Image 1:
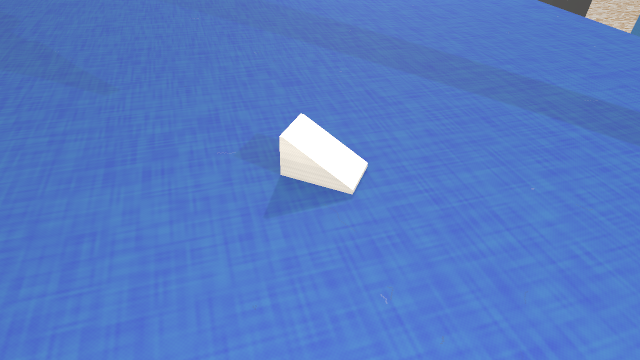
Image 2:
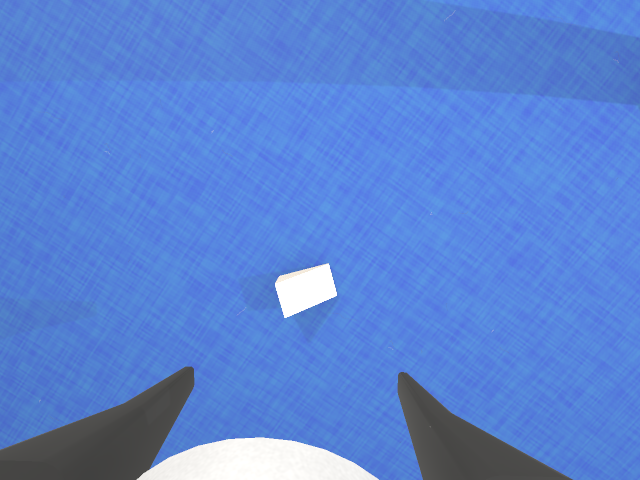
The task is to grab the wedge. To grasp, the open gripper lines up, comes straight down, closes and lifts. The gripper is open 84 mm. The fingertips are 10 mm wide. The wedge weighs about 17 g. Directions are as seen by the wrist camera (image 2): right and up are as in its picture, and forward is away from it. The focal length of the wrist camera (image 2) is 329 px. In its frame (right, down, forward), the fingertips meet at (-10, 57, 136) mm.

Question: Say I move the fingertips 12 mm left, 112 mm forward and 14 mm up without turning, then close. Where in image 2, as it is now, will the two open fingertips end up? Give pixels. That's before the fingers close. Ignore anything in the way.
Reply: (235, 296) and (346, 299)

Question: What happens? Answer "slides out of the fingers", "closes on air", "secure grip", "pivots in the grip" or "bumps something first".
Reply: closes on air

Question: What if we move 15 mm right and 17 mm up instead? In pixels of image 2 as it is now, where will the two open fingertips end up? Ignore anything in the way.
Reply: (230, 334) and (434, 339)

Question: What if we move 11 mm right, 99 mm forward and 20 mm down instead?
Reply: (263, 347) and (380, 350)
